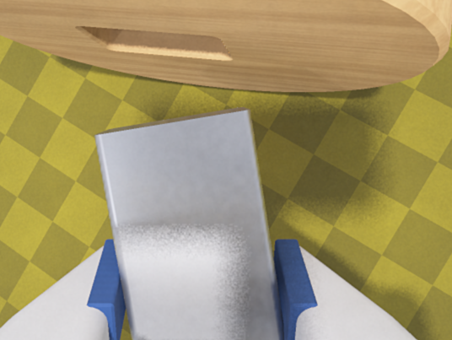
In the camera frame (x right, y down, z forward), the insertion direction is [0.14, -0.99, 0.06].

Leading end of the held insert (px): (173, 120)
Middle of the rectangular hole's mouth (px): (157, 44)
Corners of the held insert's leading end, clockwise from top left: (92, 135), (109, 128), (242, 106), (251, 109)
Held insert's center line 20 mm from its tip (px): (188, 205)
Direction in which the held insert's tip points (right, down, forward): [-0.16, -0.98, -0.09]
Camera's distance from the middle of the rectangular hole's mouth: 12.8 cm
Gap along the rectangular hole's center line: 18.5 mm
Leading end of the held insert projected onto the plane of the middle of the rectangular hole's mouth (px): (185, 40)
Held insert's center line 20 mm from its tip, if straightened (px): (161, 207)
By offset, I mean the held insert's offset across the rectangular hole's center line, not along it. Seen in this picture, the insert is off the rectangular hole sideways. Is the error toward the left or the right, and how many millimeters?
Toward the right, 6.3 mm
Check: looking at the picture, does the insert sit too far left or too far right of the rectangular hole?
Too far right
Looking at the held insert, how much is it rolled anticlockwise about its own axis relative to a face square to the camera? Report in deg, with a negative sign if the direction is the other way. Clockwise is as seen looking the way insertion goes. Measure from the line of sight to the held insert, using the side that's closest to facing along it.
+3
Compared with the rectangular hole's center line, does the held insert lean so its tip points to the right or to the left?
Left
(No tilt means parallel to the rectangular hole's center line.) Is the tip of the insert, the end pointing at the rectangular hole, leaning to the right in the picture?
No
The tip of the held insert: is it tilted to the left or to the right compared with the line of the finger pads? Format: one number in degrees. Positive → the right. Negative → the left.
-9
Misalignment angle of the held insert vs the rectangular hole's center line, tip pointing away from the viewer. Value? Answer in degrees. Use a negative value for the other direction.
-7
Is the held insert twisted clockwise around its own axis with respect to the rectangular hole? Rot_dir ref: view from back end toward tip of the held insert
Yes
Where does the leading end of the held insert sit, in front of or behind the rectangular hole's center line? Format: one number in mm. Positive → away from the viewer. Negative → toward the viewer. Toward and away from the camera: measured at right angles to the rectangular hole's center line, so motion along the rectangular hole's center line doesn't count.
-8.0
